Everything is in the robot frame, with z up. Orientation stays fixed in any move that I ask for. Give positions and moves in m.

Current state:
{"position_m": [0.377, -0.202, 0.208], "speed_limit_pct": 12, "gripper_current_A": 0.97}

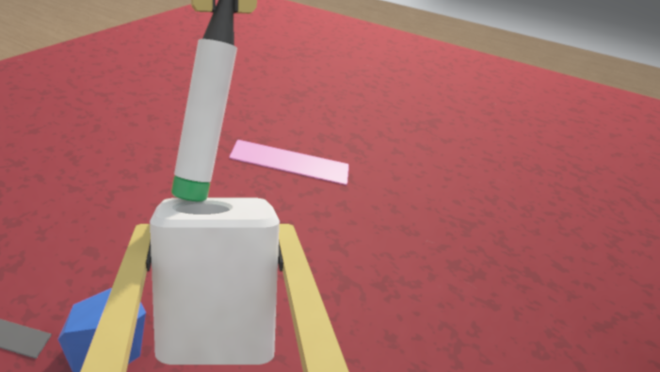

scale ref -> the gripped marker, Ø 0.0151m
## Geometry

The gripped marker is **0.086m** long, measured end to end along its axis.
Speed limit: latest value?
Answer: 12%
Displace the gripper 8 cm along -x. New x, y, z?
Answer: [0.297, -0.202, 0.208]
